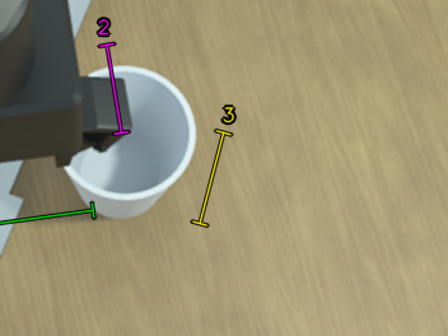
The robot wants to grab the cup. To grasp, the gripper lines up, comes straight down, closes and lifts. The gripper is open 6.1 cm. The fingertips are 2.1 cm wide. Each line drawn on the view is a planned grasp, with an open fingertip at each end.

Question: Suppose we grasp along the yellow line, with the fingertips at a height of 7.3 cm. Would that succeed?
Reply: No.
